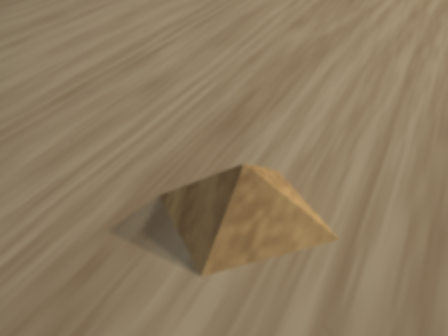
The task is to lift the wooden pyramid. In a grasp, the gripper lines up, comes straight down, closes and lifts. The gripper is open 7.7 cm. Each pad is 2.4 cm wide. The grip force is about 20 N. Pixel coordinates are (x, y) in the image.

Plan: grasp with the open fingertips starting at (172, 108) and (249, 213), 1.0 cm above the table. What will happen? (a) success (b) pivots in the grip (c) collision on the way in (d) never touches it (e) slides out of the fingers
e
